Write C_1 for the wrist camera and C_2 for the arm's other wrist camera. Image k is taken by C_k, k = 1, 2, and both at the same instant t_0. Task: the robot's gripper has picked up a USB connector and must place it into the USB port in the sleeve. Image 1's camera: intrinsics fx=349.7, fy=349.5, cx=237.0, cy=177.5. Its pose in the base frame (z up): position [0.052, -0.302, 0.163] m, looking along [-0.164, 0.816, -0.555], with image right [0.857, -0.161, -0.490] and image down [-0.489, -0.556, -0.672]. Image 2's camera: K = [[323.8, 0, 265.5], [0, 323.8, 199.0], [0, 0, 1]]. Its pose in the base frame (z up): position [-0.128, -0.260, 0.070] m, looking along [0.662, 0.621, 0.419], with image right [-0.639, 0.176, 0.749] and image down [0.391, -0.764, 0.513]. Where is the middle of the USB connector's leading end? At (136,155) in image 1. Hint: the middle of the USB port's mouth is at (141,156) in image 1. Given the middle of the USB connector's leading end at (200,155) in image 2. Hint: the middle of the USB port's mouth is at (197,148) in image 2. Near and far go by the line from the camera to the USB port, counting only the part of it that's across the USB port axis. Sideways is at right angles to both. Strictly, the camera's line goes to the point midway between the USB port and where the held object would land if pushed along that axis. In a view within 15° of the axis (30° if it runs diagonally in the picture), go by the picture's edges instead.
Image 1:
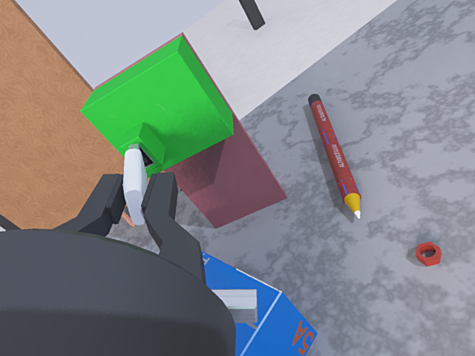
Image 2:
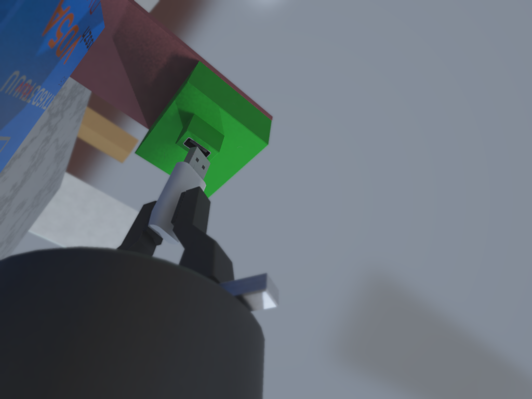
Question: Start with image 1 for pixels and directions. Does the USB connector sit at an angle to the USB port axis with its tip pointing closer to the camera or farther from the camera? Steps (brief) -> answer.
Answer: If it were straight, the USB connector would be seen about 37° from end-on
It's seen about 26° from end-on
Its tail end leans 37 - 26 = 11° closer to the camera, so its tip points farther from the camera
Final answer: farther
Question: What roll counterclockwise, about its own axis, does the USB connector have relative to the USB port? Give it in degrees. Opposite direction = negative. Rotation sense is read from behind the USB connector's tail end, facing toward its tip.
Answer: -26
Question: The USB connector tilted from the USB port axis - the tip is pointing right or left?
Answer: left
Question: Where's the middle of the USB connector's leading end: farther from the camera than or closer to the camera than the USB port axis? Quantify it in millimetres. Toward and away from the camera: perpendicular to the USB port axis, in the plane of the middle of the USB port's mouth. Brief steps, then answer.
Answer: Image 1: tip at (136,155), USB port at (141,156)
Image 2: tip at (200,155), USB port at (197,148)
Let g be the gap along the axis, d the offset away from image 1's camera, and s the offset to the right in image 1
s ≈ -2.3 mm
In image 1 it looks 0.3 mm out along the axis: 0.59 g + 0.8 d + 0.01 s = 0.3
In image 2 it looks 2.5 mm out along the axis: 0.64 g - 0.72 d + 0.28 s = 2.5
Solving: g = 2.9 mm, d = -1.8 mm
Final answer: closer, 1.8 mm
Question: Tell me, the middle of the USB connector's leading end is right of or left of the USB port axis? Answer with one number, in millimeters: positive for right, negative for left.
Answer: -2.3
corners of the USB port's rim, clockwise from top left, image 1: (128,149), (137,144), (153,162), (145,167)
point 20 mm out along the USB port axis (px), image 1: (133,181)
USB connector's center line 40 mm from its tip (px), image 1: (136,201)
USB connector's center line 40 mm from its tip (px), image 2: (168,225)
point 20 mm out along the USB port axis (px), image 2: (186,174)
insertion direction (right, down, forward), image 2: [0.09, -0.70, 0.71]
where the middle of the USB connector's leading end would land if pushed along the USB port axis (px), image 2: (202,151)
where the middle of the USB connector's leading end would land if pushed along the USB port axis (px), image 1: (137,151)
